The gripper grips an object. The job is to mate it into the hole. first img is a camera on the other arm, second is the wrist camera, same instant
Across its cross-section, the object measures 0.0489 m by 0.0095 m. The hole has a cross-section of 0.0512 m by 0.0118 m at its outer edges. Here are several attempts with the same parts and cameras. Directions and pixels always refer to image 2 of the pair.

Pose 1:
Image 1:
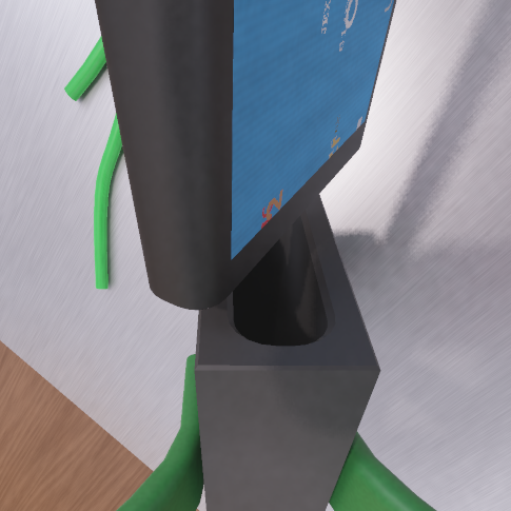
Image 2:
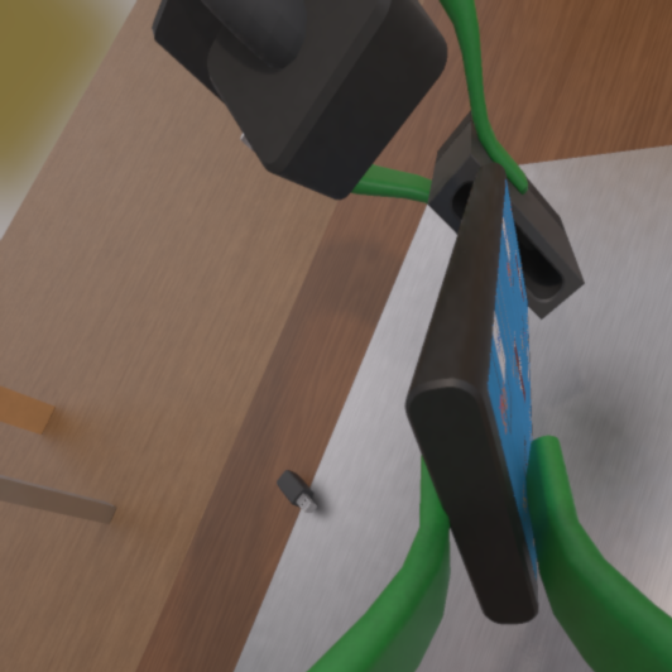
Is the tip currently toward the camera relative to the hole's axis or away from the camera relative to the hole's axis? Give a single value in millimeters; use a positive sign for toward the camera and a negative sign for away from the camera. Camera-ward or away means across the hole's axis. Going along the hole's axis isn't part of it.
+4
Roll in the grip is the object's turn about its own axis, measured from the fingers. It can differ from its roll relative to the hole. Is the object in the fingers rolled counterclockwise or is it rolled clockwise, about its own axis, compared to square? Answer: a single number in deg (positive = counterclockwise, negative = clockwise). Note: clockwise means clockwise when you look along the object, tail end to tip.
+14.1

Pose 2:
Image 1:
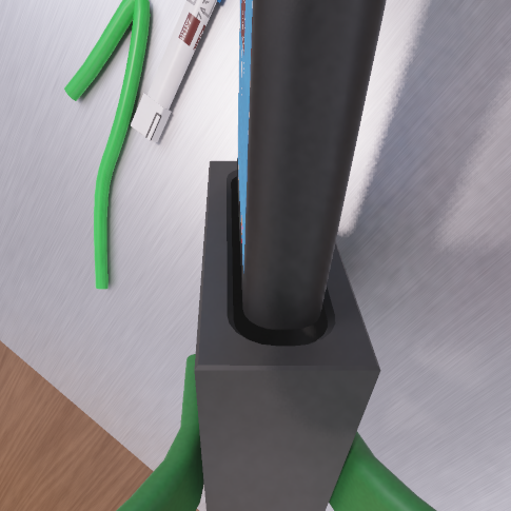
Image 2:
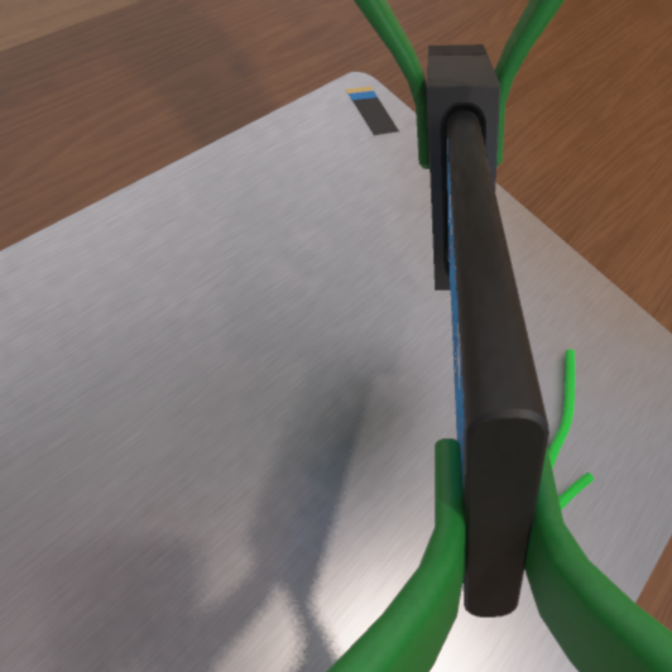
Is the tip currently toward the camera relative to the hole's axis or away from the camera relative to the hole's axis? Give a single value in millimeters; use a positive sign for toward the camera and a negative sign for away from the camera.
0
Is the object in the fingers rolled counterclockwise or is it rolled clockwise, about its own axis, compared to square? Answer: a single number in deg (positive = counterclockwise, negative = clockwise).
0.0

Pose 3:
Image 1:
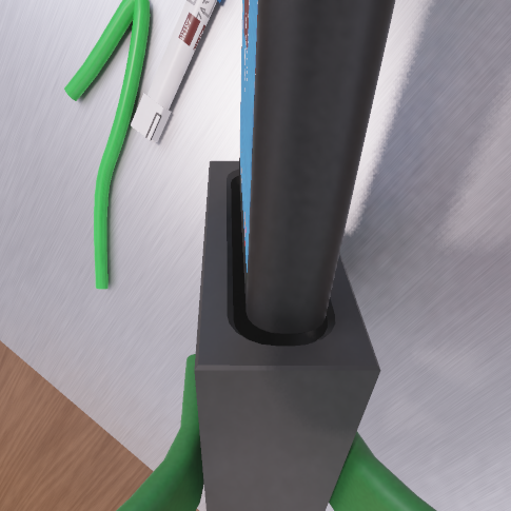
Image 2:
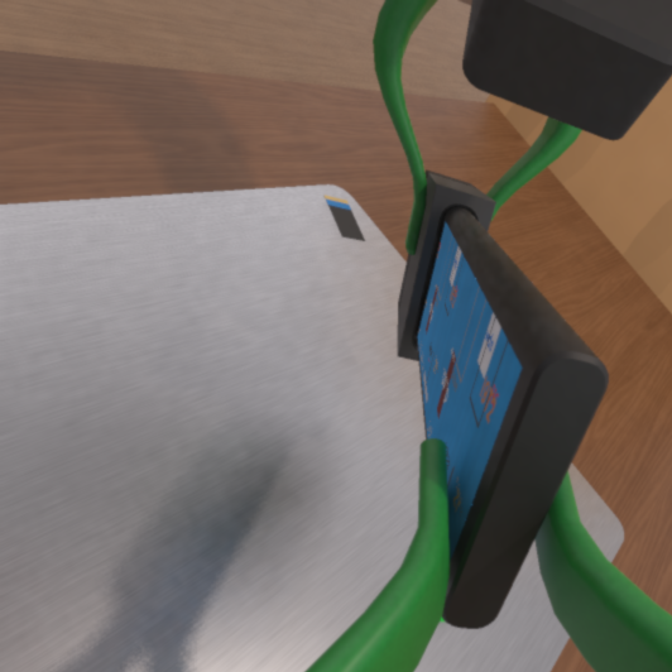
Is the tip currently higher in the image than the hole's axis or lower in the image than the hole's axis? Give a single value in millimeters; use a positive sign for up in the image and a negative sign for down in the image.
+1
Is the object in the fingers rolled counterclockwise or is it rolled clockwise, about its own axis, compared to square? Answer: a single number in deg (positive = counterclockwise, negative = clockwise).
-16.5

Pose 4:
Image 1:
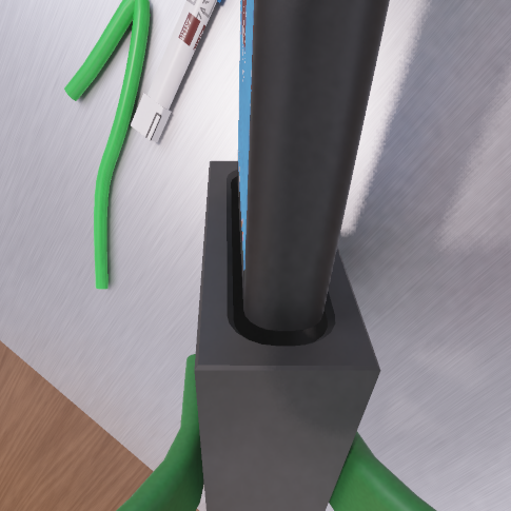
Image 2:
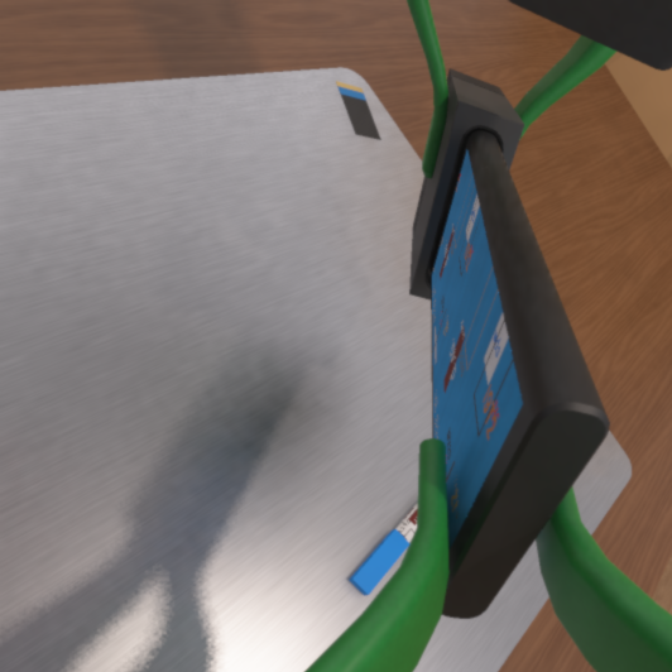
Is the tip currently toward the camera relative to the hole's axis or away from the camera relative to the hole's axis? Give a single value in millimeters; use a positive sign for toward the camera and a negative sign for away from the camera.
+1
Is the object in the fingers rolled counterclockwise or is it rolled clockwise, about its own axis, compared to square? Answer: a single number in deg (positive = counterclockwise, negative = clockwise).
-17.7

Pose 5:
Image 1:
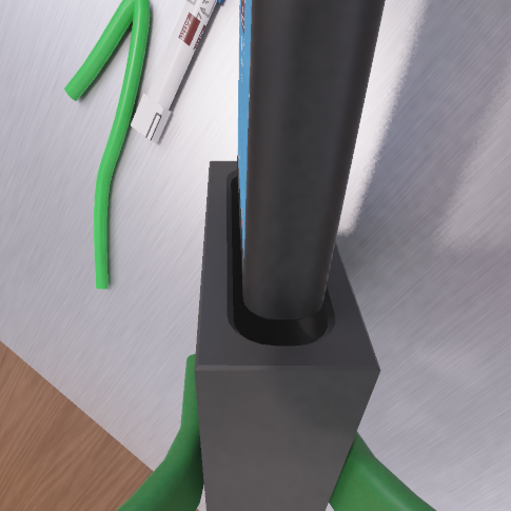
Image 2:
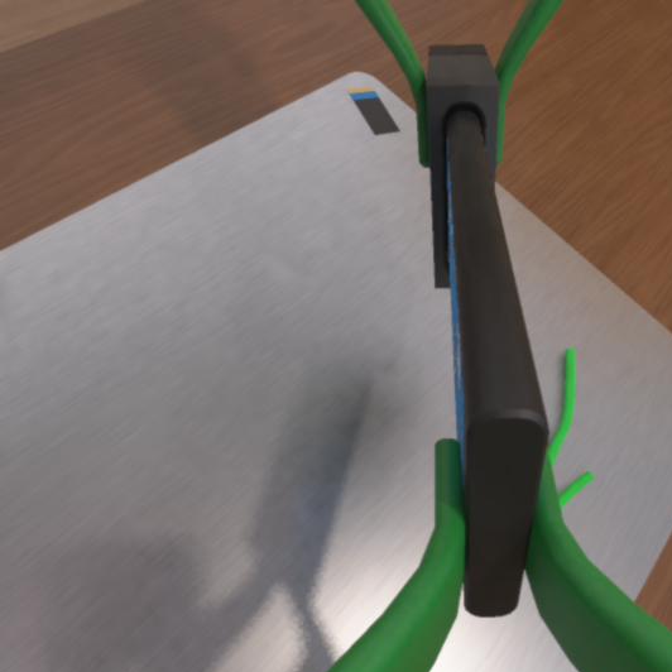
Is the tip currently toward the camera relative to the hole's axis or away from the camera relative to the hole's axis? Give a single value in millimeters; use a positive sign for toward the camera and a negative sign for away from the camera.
0
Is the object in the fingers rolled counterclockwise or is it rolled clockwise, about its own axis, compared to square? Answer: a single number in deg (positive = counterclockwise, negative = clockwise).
0.0

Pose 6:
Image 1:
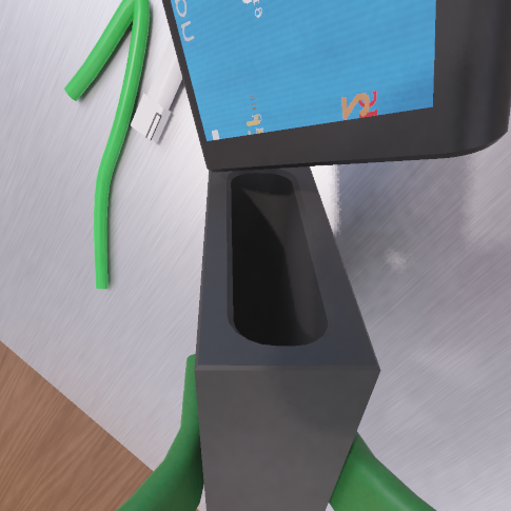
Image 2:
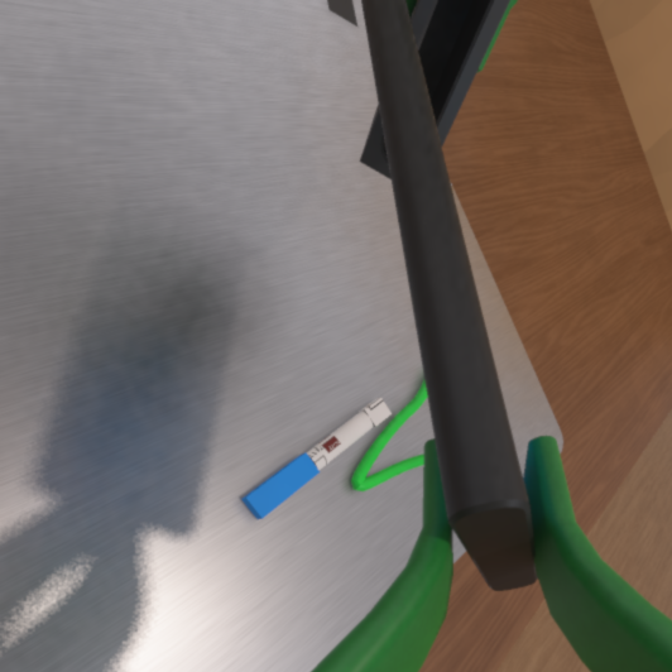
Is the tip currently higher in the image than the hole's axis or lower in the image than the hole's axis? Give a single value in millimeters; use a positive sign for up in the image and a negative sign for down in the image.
0
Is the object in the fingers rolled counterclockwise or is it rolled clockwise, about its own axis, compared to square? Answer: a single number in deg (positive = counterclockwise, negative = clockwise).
+10.2
